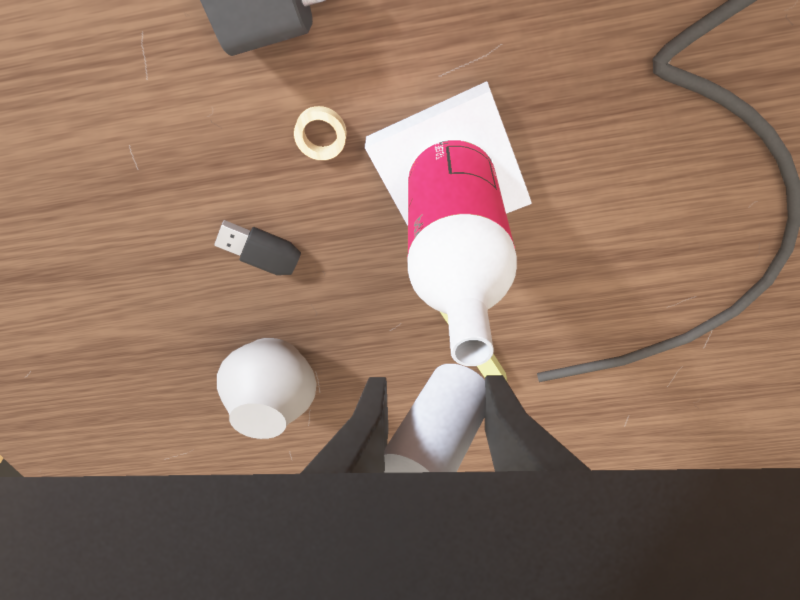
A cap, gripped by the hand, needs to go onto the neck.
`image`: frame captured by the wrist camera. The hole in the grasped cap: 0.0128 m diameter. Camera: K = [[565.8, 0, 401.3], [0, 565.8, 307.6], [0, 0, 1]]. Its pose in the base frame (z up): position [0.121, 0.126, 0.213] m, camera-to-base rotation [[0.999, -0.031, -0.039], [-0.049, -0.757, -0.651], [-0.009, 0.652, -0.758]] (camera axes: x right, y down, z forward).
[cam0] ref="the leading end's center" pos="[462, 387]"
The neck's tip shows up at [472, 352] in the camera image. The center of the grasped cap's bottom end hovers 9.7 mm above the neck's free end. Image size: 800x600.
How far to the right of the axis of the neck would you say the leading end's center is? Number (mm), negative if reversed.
-4

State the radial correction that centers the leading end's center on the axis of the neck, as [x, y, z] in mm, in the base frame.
[3.2, 3.0, 0.0]

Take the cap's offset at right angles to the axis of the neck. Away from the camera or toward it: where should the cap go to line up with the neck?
Toward it

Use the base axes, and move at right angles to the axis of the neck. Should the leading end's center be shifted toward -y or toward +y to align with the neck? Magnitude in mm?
+y, 3 mm

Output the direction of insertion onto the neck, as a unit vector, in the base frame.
[0.00, 0.00, -1.00]

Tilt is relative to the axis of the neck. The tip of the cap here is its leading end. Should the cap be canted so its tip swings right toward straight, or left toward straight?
Left

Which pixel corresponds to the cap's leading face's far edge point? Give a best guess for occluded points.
[464, 409]

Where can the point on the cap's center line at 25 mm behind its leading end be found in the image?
[419, 463]

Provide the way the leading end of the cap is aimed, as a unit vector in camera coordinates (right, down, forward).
[0.46, -0.58, 0.67]

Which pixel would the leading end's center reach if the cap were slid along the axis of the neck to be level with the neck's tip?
[459, 360]

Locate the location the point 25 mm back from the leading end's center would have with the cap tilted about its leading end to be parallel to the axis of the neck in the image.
[470, 474]

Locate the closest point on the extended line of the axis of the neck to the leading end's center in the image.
[475, 379]
